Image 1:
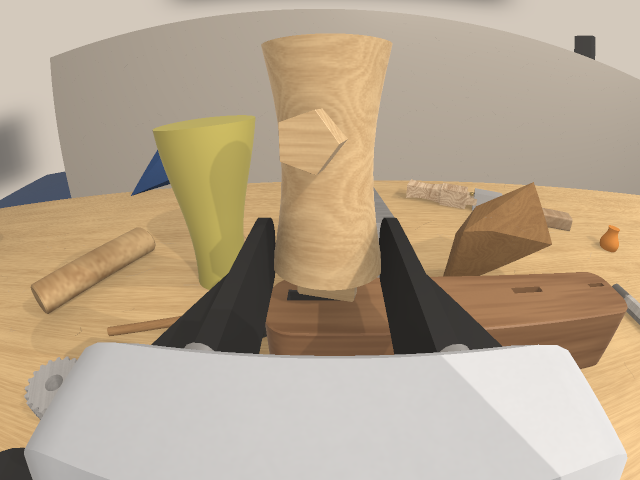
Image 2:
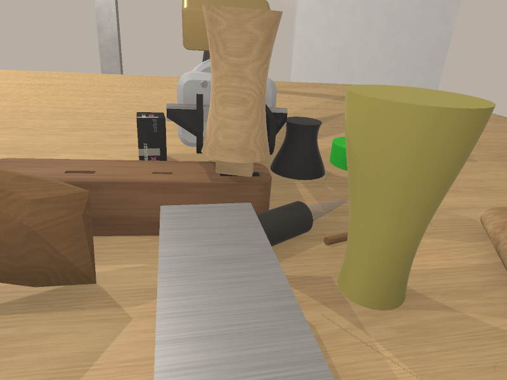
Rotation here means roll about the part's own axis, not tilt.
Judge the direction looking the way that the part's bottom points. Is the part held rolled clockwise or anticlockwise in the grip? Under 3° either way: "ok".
clockwise

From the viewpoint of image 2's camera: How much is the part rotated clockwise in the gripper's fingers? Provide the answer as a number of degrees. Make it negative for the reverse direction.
15.2

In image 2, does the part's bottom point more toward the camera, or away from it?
away
